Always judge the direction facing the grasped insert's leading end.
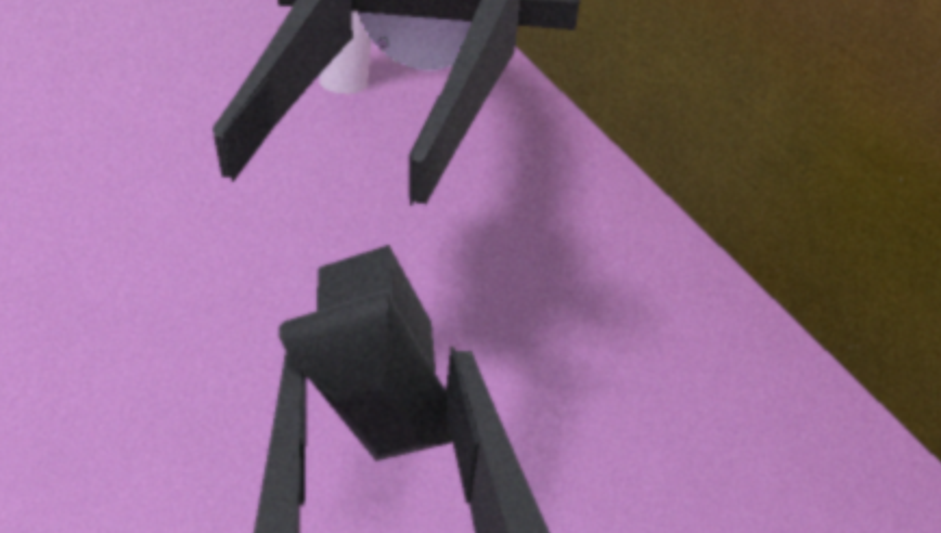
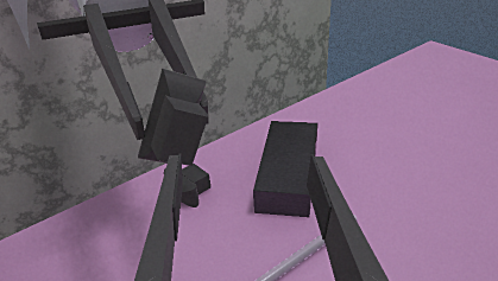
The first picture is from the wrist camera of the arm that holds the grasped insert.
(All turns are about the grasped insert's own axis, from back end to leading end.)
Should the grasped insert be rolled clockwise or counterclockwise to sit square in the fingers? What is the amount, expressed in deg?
counterclockwise, 26 degrees
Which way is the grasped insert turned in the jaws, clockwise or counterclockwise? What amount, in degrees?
clockwise, 26 degrees
